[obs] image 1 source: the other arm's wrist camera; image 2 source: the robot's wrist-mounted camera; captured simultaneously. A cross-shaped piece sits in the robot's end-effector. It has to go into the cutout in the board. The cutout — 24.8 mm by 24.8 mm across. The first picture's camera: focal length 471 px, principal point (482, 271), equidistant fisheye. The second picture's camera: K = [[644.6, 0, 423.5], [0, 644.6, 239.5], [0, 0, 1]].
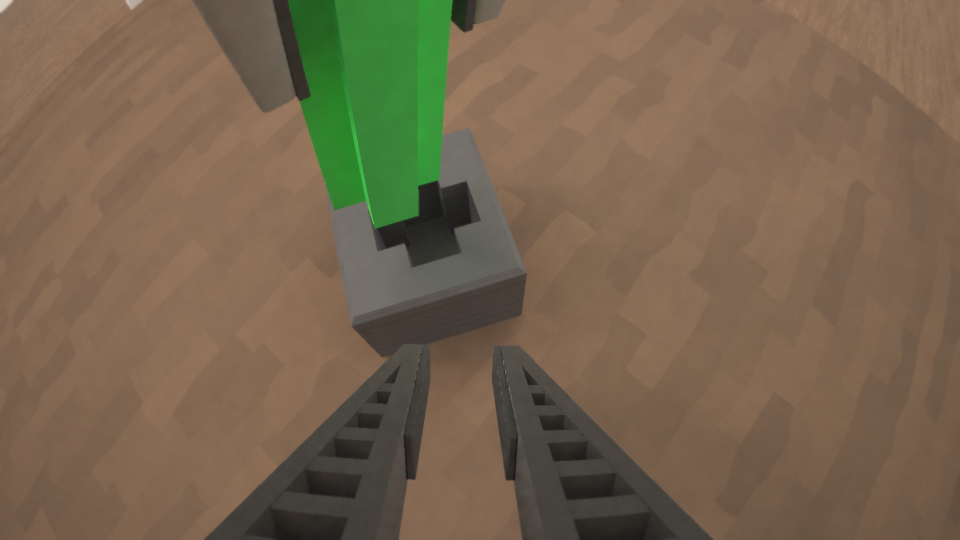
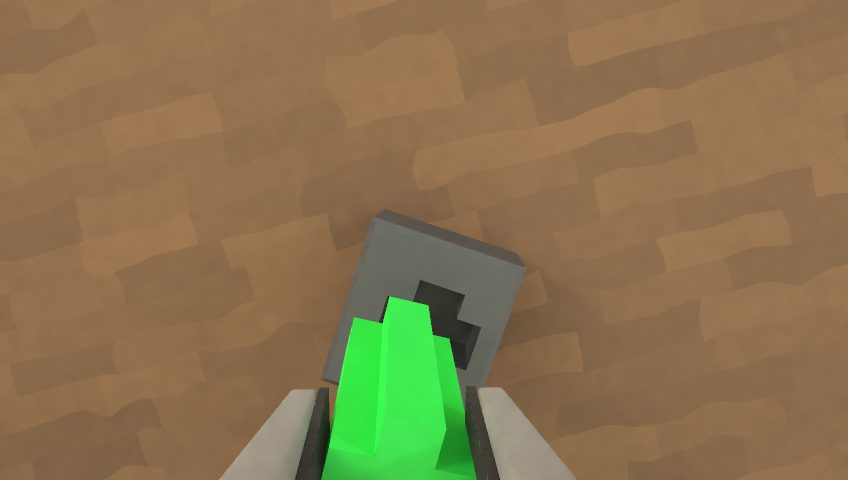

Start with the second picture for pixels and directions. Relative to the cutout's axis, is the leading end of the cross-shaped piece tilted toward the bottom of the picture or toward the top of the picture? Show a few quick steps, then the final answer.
Leading end at (397, 346)
30 mm back along its center line: (397, 410)
If it were straight, that would be at (380, 392)
The difference has a component of 18.9 px toward the bottom of the picture
At about 5.45 px/mm, that's 18.9 / 5.45 = 3.5 mm
Its rear end leans asin(3.5 / 30) = 7° that way, so its leading end points toward the top of the picture
=> up
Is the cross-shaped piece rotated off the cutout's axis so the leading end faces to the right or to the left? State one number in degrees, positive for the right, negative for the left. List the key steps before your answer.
Leading end at (397, 346)
30 mm back along its center line: (397, 410)
If it were straight, that would be at (380, 392)
The difference has a component of 16.3 px to the right
At about 5.61 px/mm, that's 16.3 / 5.61 = 2.9 mm
Its rear end leans asin(2.9 / 30) = 6° that way, so its leading end points to the left
=> -6
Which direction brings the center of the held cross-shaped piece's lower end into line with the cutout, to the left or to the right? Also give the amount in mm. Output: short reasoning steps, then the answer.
Leading end at (397, 346), cutout at (427, 333)
Gap along the axis ≈ 18.5 mm
Pushed straight in, it lands at (404, 325)
Its miss has a component of 22.5 px to the left
Scale that way ≈ 3.97 px/mm
Offset = 22.5 / 3.97 = 5.7 mm
=> 5.7 mm right
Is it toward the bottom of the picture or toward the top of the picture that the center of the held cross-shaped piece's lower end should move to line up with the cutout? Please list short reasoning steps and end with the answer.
Leading end at (397, 346), cutout at (427, 333)
Gap along the axis ≈ 18.5 mm
Pushed straight in, it lands at (404, 325)
Its miss has a component of 7.0 px toward the top of the picture
Scale that way ≈ 3.89 px/mm
Offset = 7.0 / 3.89 = 1.8 mm
=> down
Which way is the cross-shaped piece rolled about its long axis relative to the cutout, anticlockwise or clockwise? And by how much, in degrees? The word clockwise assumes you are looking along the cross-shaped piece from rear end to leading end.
4° anticlockwise
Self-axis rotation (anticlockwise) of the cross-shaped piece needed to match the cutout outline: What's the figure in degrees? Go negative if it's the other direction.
-4
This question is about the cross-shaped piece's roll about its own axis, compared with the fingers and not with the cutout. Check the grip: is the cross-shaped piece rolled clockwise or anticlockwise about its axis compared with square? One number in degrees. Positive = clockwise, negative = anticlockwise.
+14
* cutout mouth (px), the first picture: (423, 215)
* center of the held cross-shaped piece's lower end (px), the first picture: (381, 176)
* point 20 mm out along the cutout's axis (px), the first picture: (408, 163)
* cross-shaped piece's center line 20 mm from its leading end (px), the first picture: (373, 111)
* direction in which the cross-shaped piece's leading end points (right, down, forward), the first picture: [-0.11, 0.37, 0.92]
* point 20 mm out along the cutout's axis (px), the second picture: (422, 356)
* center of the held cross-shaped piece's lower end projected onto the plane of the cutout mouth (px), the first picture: (398, 222)
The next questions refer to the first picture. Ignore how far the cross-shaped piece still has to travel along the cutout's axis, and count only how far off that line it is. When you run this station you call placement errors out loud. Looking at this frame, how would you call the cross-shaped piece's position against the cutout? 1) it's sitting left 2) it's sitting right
1
